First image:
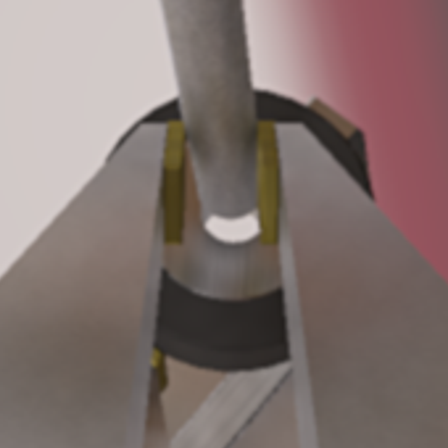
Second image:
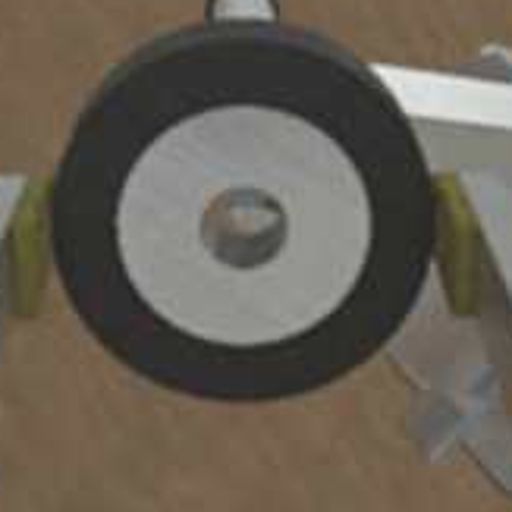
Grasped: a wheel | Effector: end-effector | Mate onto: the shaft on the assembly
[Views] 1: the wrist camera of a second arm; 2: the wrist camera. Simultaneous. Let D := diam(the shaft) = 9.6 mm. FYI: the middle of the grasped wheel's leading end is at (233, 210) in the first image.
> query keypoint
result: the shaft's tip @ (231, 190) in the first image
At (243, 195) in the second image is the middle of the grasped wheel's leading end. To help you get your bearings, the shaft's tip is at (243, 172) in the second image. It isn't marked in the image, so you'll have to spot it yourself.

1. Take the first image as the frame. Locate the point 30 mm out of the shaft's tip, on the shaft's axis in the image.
(243, 271)
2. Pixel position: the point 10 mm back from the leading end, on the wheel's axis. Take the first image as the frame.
(233, 234)
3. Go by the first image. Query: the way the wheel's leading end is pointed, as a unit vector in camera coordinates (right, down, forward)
[0.01, -0.45, -0.89]
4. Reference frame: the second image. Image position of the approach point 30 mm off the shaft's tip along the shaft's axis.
(243, 285)
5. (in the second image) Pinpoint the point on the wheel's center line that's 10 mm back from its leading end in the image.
(243, 223)
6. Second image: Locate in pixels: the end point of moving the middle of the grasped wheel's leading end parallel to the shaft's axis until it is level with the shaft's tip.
(243, 171)
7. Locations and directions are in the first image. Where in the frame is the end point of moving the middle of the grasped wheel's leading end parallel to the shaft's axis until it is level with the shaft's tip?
(230, 189)
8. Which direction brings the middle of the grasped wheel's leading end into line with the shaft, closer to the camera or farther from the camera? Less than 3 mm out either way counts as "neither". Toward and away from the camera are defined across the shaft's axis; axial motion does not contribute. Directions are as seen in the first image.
neither
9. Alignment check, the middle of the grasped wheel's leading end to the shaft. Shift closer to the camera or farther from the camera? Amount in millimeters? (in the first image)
0.1 mm closer
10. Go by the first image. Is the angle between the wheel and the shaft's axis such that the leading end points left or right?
right
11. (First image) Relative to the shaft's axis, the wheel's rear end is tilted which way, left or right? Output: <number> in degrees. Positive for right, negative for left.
-4
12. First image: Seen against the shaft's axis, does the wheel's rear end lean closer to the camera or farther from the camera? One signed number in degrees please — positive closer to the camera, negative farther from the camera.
-4
